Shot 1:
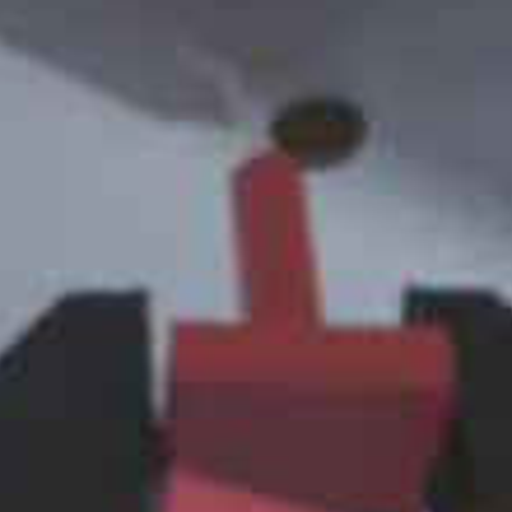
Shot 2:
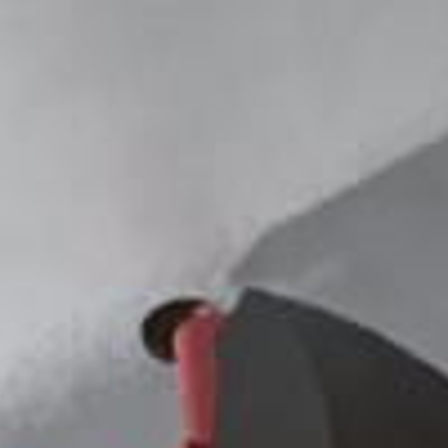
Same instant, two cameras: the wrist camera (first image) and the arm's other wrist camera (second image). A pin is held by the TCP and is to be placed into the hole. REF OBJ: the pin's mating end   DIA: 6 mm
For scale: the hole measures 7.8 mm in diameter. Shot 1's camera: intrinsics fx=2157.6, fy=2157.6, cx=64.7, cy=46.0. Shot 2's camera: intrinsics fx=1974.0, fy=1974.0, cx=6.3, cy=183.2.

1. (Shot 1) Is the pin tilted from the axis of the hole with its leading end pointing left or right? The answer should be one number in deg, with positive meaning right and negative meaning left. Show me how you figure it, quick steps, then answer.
Leading end at (262, 152)
30 mm back along its center line: (296, 449)
If it were straight, that would be at (301, 449)
The difference has a component of 4.3 px left
At about 15.31 px/mm, that's 4.3 / 15.31 = 0.3 mm
Its rear end leans asin(0.3 / 30) = 1° that way, so its leading end points right
Answer: 1
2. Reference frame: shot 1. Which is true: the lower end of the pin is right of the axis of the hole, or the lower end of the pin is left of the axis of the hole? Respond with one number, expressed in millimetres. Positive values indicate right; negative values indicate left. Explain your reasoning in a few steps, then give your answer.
Leading end at (262, 152), hole at (317, 133)
Gap along the axis ≈ 2.0 mm
Pushed straight in, it lands at (260, 135)
Its miss has a component of 56.8 px left
Scale that way ≈ 13.0 px/mm
Offset = 56.8 / 13.0 = 4.4 mm
Answer: -4.4
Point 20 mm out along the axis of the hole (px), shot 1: (347, 317)
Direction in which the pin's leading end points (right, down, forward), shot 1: [0.00, -0.61, 0.79]
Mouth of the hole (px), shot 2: (184, 332)
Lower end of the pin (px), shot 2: (206, 311)
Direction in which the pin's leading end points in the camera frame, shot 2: [-0.01, -0.60, 0.80]
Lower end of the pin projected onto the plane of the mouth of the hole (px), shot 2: (204, 295)
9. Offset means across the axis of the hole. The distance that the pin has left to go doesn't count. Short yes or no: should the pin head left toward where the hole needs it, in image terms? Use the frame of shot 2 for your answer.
Yes
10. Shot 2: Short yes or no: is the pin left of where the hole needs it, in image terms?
No
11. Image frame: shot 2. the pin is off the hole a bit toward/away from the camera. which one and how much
toward, 3.9 mm
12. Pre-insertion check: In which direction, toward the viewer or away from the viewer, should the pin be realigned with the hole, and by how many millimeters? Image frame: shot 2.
Away from the viewer, 3.9 mm
